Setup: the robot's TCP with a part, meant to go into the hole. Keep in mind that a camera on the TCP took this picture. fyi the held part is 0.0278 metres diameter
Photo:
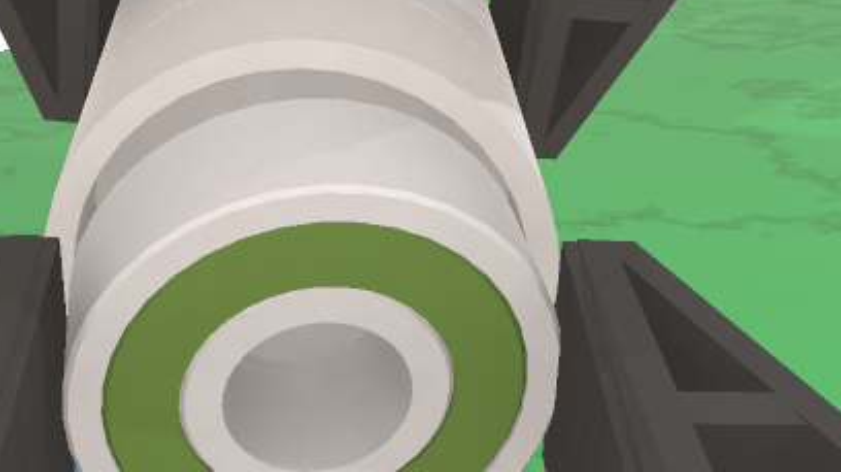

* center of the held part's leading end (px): (299, 294)
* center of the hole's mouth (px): (300, 273)
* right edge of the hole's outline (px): (527, 277)
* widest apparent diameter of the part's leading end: 456 px
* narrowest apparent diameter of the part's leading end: 363 px
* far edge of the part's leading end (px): (295, 466)
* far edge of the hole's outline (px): (297, 457)
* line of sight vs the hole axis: 35 degrees
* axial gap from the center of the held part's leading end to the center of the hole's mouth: 2.2 mm
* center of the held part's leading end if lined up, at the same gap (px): (299, 295)
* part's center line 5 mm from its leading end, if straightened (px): (299, 348)
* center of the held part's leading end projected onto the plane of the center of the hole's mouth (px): (300, 273)

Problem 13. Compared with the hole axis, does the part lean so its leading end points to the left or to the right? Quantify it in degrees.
left, 7 degrees

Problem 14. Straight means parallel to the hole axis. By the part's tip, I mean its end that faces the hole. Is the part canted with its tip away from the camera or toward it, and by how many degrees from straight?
Tip toward the camera, 4°

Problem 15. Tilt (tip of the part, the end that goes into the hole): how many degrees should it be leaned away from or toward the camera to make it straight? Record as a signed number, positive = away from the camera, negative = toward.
4°
